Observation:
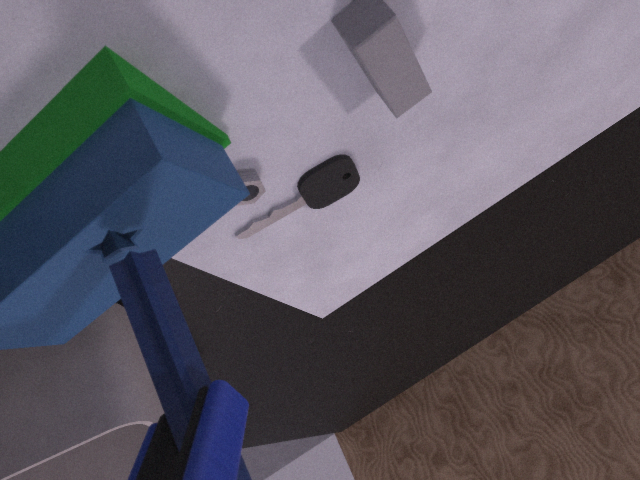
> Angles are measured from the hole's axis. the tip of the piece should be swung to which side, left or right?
left
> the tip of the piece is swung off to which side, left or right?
right
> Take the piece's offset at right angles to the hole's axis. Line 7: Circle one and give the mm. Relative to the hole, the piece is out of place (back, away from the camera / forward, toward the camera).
Forward, toward the camera, 5 mm
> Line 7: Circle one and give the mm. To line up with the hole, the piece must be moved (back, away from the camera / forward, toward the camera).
Back, away from the camera, 5 mm
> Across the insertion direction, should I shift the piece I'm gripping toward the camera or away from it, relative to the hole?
I should shift it away from the camera.
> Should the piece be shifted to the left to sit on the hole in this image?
Yes
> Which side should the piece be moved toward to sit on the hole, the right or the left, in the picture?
left
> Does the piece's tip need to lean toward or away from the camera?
It needs to lean away from the camera.
